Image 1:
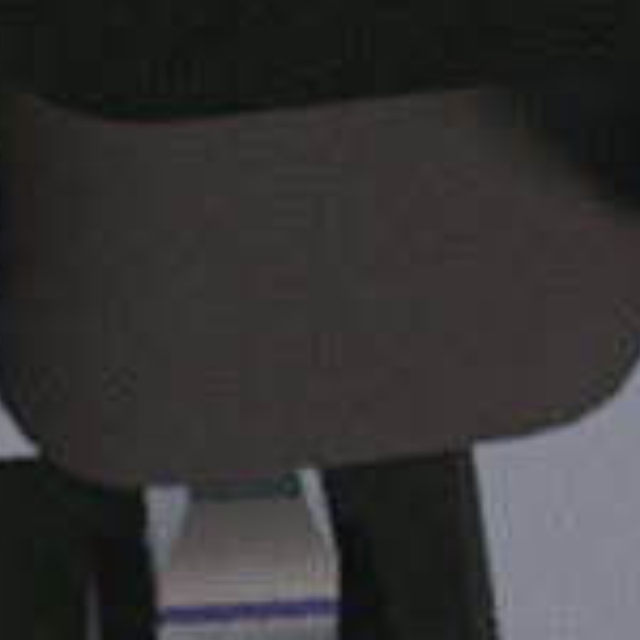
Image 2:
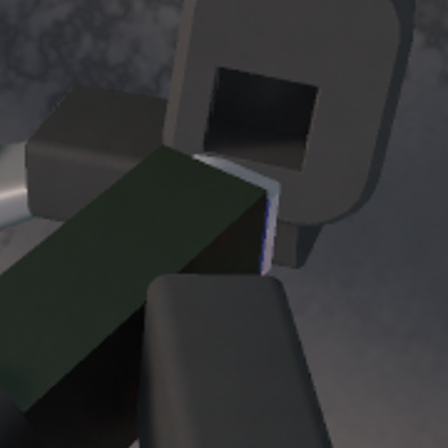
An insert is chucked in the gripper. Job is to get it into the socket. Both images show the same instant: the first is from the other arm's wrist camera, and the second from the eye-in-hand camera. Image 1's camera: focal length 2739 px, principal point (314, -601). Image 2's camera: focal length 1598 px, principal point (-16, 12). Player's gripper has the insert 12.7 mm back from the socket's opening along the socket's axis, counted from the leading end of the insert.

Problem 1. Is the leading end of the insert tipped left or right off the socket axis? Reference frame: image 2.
Right
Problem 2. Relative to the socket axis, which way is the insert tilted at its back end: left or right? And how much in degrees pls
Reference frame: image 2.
24 deg left
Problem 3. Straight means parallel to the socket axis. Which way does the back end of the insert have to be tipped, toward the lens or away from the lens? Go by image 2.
Toward the lens
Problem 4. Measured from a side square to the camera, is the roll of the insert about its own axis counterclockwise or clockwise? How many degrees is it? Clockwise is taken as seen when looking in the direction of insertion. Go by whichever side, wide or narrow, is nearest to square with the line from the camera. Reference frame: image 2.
32 deg counterclockwise
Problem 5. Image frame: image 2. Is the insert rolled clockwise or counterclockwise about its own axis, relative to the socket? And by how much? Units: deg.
3 deg counterclockwise
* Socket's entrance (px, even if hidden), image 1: (246, 312)
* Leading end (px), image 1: (241, 466)
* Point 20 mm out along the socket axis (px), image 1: (240, 563)
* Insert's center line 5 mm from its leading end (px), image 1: (239, 560)
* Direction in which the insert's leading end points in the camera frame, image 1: [0.02, -0.98, -0.21]
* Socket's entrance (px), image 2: (259, 120)
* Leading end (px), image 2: (249, 196)
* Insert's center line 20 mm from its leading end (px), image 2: (115, 317)
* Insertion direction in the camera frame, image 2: [0.26, -0.45, 0.85]
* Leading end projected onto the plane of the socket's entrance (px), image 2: (265, 121)
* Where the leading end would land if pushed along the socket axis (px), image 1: (245, 301)
